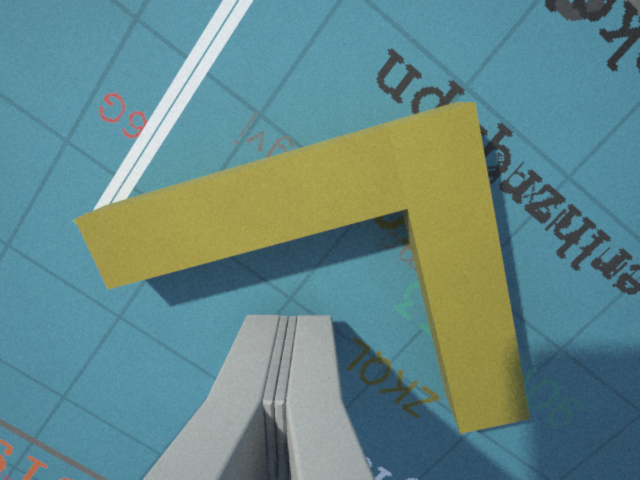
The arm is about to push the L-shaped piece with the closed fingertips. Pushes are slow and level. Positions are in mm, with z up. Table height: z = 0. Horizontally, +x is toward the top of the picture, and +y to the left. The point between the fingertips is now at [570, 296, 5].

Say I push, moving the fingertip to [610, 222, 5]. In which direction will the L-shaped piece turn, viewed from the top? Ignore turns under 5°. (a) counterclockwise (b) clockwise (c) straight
a
